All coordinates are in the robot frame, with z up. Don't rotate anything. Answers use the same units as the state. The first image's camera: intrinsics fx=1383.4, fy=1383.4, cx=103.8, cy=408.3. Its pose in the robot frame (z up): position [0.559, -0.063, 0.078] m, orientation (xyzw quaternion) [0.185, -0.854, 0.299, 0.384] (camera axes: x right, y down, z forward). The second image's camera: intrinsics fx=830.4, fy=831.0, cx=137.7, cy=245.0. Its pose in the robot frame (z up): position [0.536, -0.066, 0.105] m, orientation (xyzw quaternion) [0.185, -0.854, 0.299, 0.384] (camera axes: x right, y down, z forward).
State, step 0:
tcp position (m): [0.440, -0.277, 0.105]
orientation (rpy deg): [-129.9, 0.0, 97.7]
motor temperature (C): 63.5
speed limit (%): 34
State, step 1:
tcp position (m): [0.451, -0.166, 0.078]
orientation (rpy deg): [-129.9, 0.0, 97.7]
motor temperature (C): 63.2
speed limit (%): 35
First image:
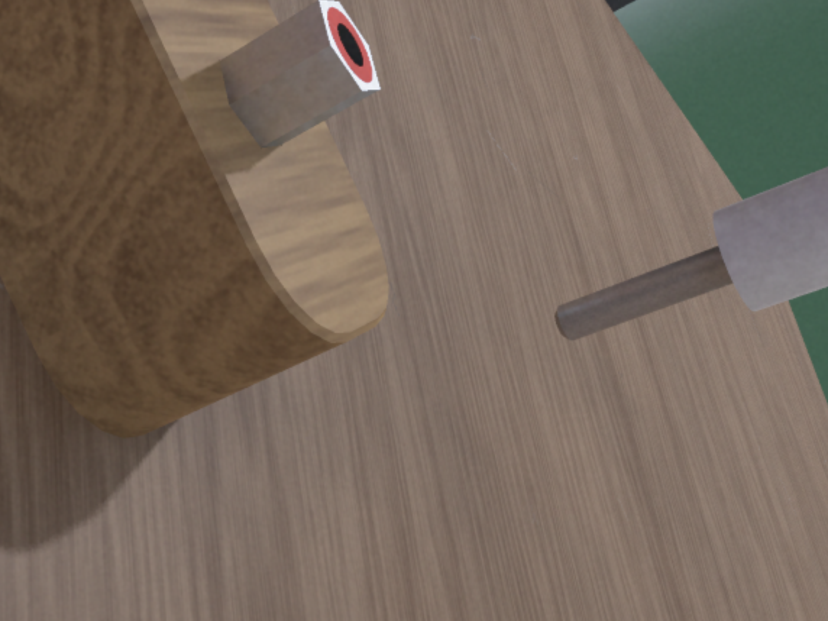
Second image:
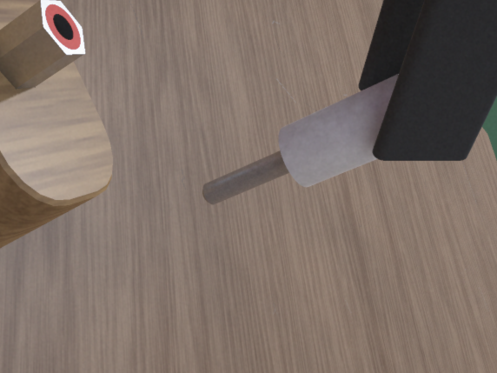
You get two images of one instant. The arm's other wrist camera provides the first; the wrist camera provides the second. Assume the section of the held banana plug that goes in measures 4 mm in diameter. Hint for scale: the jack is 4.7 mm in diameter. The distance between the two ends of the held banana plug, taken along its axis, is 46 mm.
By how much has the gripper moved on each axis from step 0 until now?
[0.011, 0.111, -0.027]
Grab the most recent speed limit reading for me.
35%
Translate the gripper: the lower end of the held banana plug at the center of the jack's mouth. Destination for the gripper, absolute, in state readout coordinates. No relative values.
[0.487, -0.176, 0.075]
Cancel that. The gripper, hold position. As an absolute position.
[0.451, -0.166, 0.078]
